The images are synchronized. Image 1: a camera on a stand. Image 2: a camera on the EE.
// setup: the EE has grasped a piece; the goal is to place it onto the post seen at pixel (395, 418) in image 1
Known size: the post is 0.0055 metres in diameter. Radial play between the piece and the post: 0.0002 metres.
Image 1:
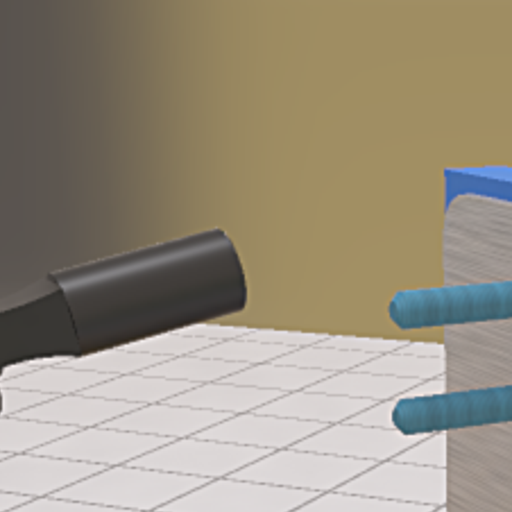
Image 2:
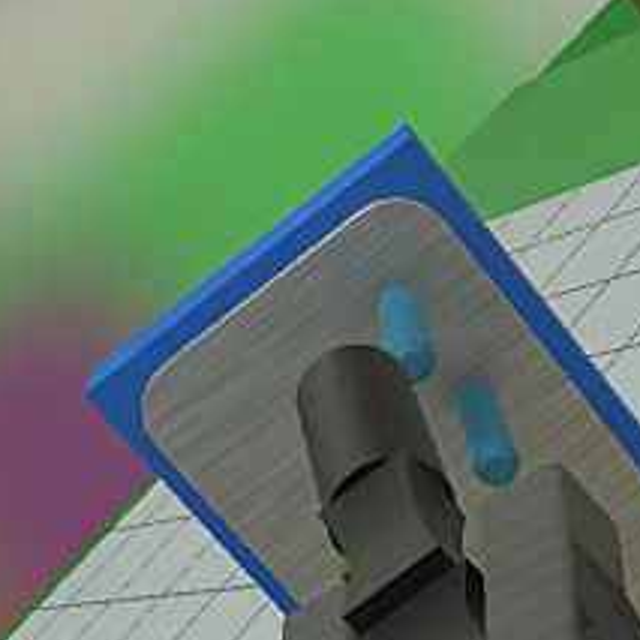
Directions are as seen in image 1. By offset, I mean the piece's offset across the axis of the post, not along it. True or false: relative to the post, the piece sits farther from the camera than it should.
False
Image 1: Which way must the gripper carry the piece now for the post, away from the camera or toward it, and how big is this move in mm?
Away from the camera, 2 mm.
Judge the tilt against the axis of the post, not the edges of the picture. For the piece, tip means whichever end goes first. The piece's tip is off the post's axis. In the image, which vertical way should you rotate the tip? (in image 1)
Down
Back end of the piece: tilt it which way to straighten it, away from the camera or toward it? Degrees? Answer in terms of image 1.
Toward the camera, 2°
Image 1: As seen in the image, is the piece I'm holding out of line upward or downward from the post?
upward
